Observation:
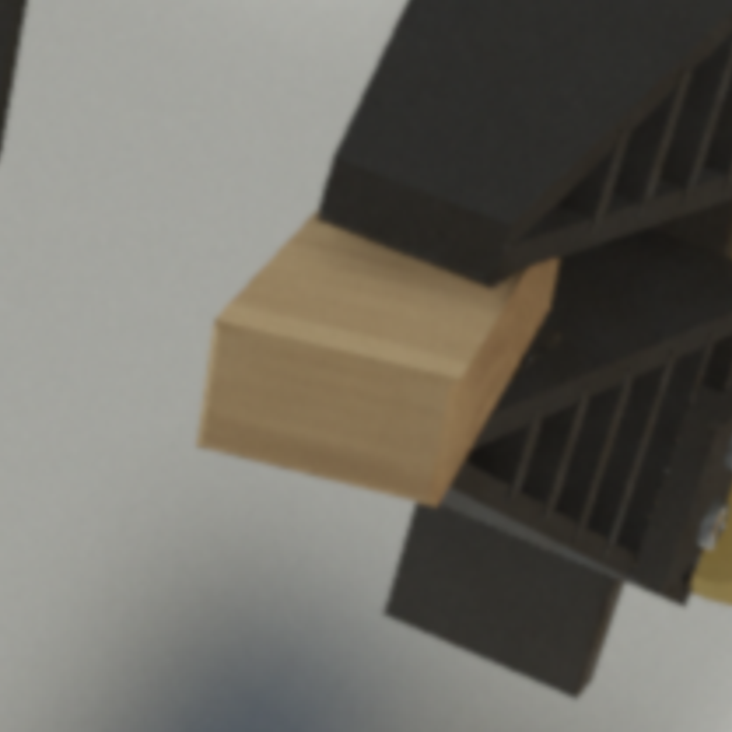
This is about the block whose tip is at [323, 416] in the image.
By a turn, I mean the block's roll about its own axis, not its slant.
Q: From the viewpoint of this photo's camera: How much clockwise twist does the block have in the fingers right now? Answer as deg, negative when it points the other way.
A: -5

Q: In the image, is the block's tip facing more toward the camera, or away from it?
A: toward

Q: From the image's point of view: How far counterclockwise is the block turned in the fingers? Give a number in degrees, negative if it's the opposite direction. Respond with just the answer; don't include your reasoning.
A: 5

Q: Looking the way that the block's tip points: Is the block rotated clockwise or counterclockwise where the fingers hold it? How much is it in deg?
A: 5 degrees clockwise
